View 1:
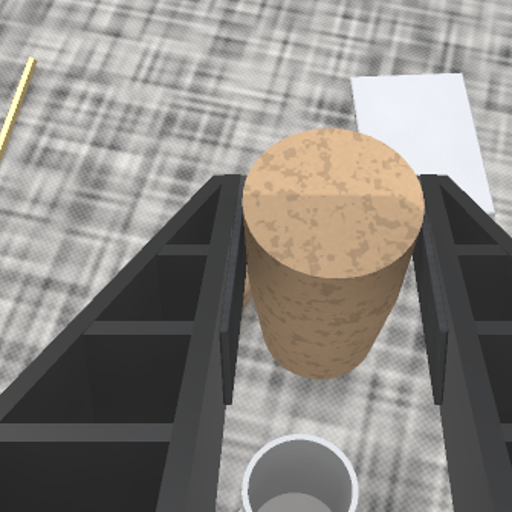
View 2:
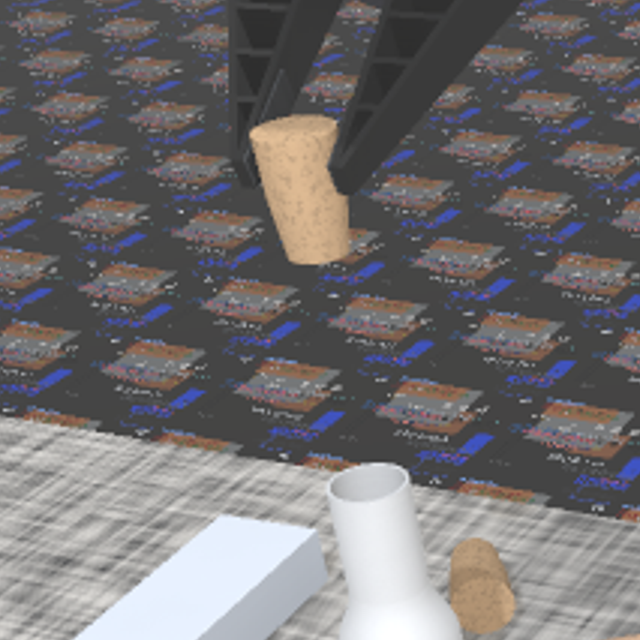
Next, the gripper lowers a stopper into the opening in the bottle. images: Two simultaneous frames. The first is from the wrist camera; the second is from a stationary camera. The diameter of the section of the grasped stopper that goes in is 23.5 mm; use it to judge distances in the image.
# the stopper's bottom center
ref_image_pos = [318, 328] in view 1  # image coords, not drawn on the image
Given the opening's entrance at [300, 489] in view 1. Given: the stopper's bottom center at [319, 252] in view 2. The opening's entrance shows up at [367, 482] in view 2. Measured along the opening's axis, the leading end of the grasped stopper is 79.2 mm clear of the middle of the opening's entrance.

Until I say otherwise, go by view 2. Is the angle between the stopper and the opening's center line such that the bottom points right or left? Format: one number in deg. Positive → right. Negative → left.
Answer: 0
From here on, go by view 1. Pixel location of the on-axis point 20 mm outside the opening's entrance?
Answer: [303, 458]
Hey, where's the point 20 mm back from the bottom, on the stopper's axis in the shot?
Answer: [325, 266]
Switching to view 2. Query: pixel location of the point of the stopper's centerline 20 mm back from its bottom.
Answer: [305, 188]
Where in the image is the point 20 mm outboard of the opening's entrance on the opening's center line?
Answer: [356, 427]
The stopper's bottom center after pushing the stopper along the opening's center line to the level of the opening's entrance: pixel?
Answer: [367, 483]
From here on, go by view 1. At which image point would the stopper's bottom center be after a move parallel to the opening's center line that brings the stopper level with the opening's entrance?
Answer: [300, 488]
